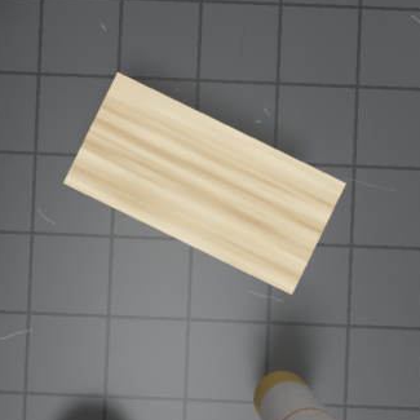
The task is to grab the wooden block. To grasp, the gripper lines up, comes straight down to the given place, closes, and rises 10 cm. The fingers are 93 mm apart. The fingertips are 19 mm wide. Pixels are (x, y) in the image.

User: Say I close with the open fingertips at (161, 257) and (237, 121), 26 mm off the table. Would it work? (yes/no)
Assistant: yes
